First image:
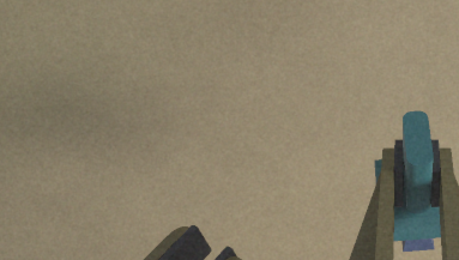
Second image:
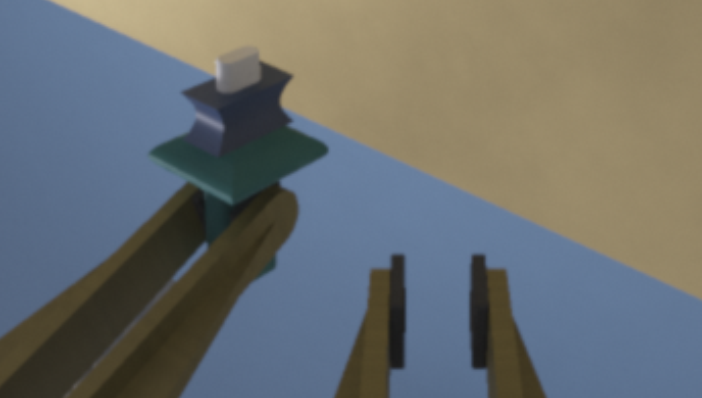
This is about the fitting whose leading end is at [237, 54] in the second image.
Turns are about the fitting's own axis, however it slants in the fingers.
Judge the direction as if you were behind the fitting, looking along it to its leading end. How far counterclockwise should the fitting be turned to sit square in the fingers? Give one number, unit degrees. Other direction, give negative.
-5
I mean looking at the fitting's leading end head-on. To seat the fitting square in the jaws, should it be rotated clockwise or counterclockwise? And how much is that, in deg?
counterclockwise, 5 degrees
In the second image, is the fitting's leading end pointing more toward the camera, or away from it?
toward
